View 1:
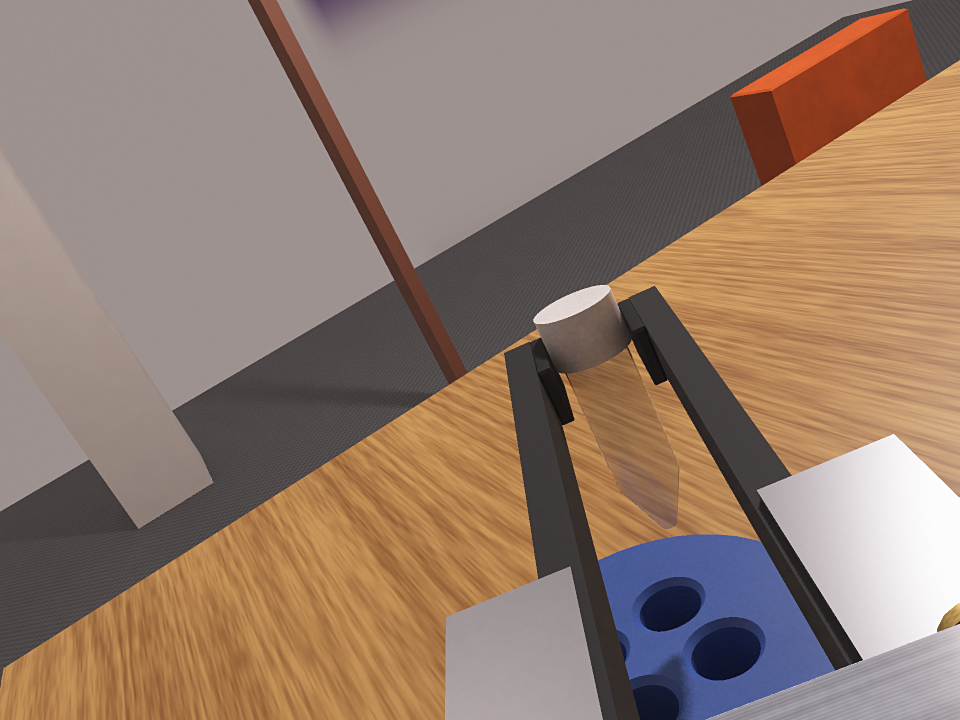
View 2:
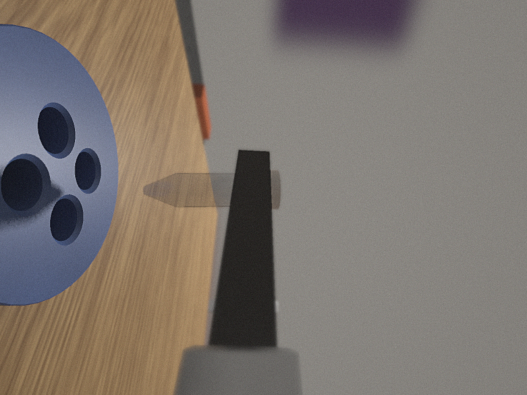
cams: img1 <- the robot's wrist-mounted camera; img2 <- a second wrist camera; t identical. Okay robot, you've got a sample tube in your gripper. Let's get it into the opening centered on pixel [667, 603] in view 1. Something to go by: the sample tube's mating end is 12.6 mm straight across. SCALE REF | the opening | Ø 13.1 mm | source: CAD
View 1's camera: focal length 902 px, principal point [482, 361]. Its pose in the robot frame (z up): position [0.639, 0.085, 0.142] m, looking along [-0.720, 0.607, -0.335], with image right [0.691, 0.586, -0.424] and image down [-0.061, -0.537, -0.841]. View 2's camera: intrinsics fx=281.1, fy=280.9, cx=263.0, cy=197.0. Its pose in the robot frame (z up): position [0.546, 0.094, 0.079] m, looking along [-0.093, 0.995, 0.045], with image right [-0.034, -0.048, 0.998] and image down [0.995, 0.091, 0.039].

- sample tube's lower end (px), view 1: [669, 524]
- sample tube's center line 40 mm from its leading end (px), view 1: [589, 345]
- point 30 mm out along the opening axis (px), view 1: [612, 485]
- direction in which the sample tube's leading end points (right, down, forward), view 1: [0.42, 0.87, 0.26]
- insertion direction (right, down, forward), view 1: [0.42, 0.84, 0.34]
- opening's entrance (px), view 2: [89, 171]
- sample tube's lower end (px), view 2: [144, 190]
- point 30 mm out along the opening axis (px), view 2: [177, 174]
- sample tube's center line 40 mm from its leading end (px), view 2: [255, 189]
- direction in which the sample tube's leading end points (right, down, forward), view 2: [-0.99, 0.01, -0.11]
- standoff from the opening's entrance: 17 mm
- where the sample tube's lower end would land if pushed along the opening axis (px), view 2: [94, 188]
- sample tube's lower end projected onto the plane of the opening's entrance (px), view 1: [700, 591]

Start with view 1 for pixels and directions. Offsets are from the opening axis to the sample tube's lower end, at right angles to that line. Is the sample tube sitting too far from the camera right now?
No

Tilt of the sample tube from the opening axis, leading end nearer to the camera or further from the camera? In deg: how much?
nearer, 5°

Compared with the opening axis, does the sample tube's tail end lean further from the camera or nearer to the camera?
further

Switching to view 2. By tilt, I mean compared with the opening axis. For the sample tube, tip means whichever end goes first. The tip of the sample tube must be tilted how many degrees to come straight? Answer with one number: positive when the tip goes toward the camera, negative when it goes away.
-4°

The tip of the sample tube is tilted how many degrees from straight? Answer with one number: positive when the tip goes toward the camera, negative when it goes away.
+4°
